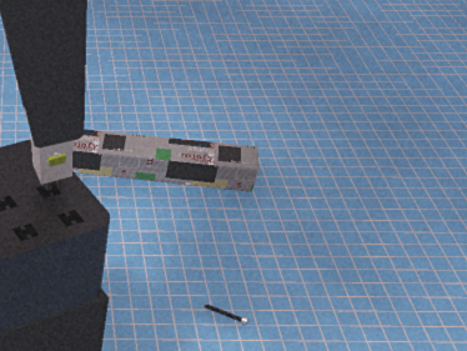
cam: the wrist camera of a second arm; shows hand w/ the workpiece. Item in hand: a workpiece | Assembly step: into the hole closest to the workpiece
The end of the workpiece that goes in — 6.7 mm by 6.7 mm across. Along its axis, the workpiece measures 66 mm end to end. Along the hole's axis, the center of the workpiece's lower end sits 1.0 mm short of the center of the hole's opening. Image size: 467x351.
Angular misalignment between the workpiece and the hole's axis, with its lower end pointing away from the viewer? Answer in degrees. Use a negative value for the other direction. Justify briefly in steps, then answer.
If it were straight, the workpiece would be seen about 54° from end-on
It's seen about 43° from end-on
Its back end leans 54 - 43 = 11° toward the viewer, so its lower end points away from the viewer
Answer: 11

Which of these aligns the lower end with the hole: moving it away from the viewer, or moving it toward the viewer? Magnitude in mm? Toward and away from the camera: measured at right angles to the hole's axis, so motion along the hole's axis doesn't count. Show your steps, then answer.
Lower end at (52, 182), hole at (48, 190)
Gap along the axis ≈ 1.0 mm
Pushed straight in, it lands at (52, 184)
Its miss has a component of 6.0 px away from the viewer
Scale that way ≈ 1.58 px/mm
Offset = 6.0 / 1.58 = 3.8 mm
Answer: toward, 3.8 mm
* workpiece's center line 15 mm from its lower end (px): (52, 154)
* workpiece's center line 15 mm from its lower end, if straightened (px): (54, 149)
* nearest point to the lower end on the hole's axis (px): (48, 188)
